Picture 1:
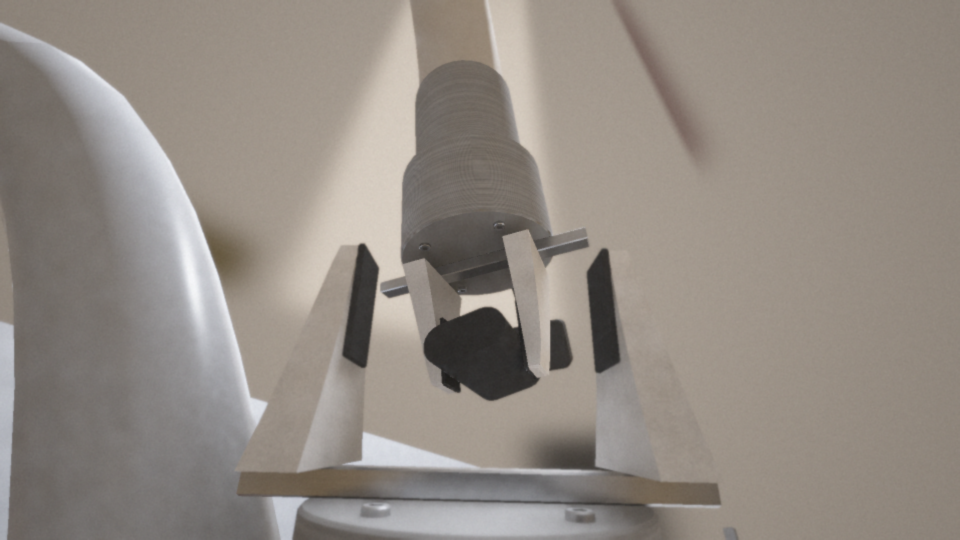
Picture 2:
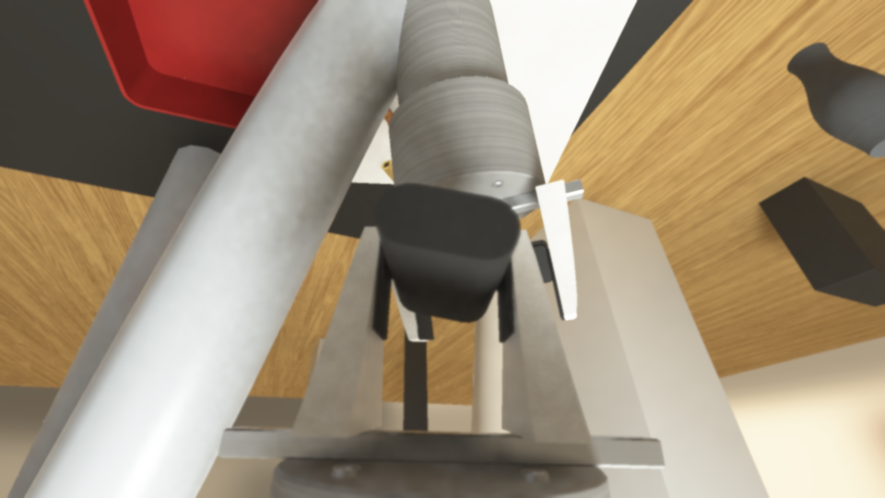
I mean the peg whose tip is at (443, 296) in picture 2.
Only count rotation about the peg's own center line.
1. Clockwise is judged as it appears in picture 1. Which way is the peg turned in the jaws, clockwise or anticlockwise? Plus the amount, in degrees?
Anticlockwise, 10°
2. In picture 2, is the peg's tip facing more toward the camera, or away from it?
Away
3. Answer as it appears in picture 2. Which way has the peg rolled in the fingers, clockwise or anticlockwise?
Clockwise
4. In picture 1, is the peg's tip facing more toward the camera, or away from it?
Toward
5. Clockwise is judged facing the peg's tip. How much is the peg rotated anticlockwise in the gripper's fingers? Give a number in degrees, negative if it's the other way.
10
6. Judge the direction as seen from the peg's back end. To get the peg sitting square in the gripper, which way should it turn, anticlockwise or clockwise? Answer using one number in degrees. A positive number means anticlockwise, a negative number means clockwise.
10
